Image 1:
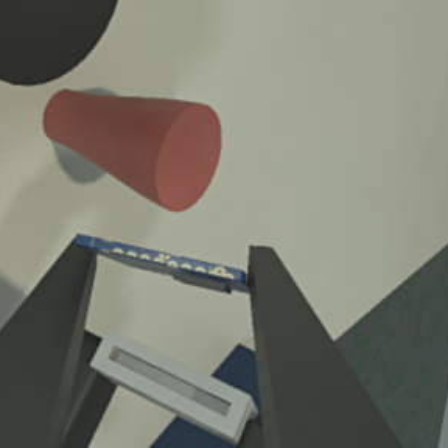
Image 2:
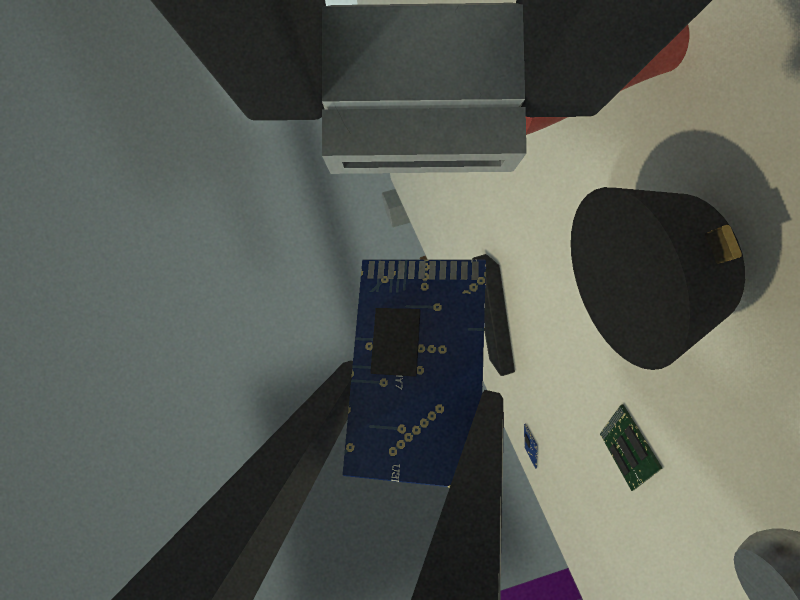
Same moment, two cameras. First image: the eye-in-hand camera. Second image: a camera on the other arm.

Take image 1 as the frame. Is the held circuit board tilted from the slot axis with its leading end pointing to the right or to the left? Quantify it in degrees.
0 degrees
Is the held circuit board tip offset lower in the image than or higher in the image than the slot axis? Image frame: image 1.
higher
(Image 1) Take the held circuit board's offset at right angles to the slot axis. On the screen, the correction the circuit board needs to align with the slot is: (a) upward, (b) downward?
(b) downward
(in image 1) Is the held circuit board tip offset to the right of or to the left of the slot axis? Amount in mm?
6.9 mm right
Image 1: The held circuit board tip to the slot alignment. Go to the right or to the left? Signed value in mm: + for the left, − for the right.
6.9
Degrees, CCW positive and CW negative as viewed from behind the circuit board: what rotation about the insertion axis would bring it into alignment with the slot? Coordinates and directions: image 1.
-11°
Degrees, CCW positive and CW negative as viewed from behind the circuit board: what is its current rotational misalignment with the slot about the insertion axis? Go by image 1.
11°
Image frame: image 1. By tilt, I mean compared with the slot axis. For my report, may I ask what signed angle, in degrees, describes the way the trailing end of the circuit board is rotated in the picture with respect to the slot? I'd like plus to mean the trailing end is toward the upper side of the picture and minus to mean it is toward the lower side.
-11°
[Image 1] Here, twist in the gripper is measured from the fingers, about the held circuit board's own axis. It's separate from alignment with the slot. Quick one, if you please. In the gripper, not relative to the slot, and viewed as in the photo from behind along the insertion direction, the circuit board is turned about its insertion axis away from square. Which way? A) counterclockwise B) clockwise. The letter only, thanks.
B
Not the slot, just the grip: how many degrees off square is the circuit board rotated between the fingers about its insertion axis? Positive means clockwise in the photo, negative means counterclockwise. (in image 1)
10°
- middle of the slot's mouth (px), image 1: [168, 380]
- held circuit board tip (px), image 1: [194, 277]
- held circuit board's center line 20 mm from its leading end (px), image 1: [178, 268]
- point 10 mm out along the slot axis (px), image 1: [159, 371]
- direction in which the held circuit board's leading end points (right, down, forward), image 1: [0.16, 0.32, 0.93]
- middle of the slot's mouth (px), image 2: [422, 164]
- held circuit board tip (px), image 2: [422, 260]
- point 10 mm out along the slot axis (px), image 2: [423, 227]
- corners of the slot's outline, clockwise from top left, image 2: [341, 162], [504, 160], [501, 166], [344, 168]
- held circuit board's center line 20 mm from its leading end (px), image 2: [416, 364]
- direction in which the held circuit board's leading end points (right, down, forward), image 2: [0.07, -0.97, 0.23]
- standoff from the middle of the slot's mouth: 12.7 mm
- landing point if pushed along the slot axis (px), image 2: [422, 195]
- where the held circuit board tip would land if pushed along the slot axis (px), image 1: [202, 294]
